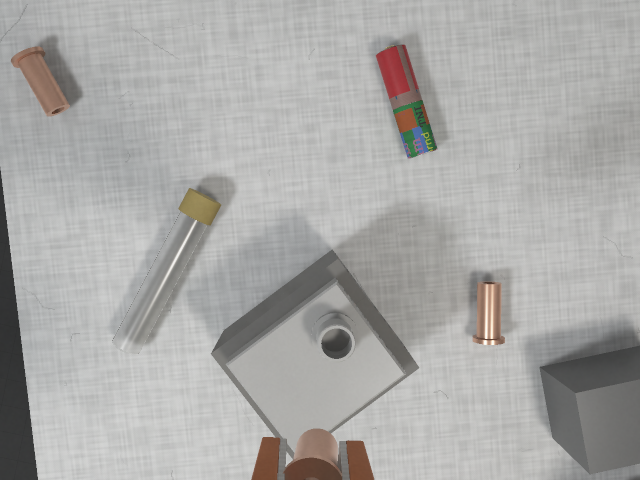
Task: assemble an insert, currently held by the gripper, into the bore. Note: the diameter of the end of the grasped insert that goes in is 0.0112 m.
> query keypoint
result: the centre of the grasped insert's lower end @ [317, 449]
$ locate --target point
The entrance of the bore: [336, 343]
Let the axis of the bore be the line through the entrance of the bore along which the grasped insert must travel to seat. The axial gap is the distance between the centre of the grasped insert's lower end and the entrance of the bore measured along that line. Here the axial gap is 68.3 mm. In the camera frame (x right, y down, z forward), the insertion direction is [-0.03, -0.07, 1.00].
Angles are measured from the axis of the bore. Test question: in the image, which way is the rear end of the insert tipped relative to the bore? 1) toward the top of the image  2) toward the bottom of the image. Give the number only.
1
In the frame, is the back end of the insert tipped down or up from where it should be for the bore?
up
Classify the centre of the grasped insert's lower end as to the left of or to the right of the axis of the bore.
left
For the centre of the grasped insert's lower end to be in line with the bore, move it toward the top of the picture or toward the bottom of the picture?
up
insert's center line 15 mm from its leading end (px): [314, 470]
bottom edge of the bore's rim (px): [336, 358]
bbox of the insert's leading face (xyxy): [296, 428, 338, 470]
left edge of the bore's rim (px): [321, 343]
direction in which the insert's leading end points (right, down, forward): [0.04, -0.02, 1.00]
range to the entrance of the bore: 24.5 cm
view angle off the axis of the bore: 13°
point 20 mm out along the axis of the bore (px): [339, 357]
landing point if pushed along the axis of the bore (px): [312, 377]
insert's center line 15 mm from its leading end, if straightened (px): [318, 473]
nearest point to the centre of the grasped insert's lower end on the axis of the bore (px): [351, 402]
